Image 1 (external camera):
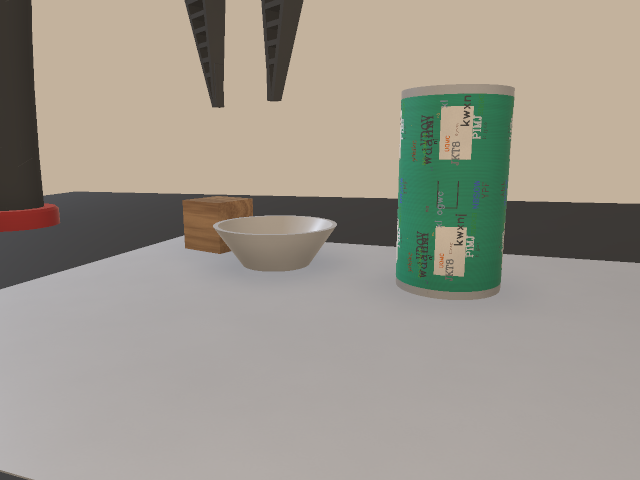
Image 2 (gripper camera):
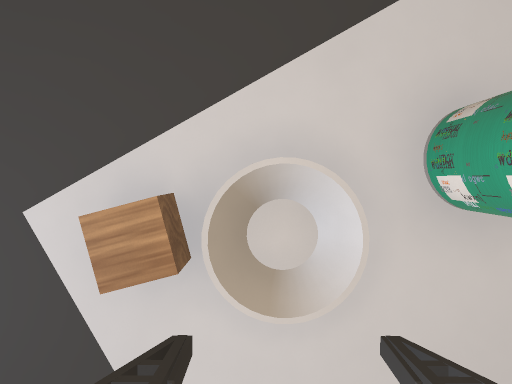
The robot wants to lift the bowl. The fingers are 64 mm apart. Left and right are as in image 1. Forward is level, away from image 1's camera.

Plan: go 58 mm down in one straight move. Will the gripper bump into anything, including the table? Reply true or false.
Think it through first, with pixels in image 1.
Path of the gripper's tip: [244, 104] to [246, 187]
Height above the table: 118 mm to 60 mm
Nothing is in the way.
Answer: false
